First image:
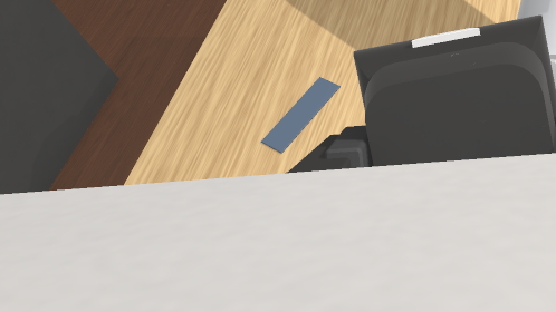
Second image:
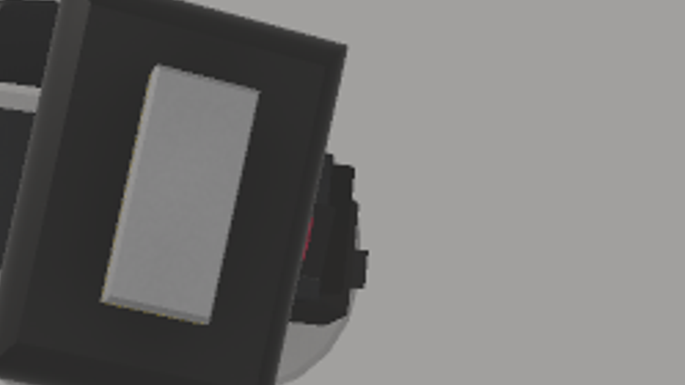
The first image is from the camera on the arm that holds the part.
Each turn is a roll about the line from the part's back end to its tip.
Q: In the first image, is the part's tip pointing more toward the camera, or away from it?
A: away

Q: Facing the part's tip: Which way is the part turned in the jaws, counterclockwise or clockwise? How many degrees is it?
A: clockwise, 6.4°

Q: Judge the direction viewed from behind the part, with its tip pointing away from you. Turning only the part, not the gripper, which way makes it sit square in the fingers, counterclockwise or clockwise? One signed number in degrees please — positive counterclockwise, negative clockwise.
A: -6.4
